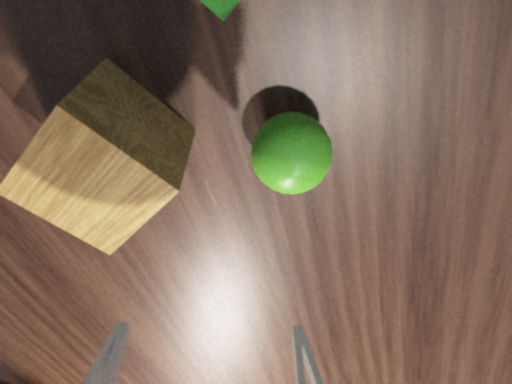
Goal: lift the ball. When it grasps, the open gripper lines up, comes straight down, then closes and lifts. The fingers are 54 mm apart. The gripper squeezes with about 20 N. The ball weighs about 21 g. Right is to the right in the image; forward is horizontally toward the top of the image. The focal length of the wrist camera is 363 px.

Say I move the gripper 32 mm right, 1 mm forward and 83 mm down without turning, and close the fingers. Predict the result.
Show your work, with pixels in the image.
Open fingertips: (235, 179) and (340, 182)
Their height above the table: 25 mm
Way in: clear.
The fingers overlap it by 12 mm from their tips.
They meet a corner or a slope.
That's too steep for friction to hold.
Answer: It slips out of the fingers as they lift.
